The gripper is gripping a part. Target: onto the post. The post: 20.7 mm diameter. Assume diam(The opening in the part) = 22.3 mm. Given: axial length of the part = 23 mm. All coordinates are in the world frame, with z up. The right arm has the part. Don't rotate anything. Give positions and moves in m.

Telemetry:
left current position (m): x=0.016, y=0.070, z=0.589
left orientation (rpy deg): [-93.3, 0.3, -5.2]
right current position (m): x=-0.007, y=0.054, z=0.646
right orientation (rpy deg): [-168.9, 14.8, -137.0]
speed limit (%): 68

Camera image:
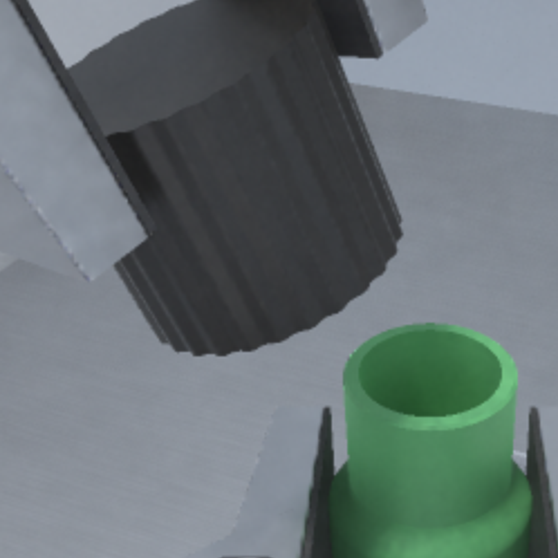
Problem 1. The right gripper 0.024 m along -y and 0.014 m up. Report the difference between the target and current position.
x=0.000, y=-0.024, z=0.014
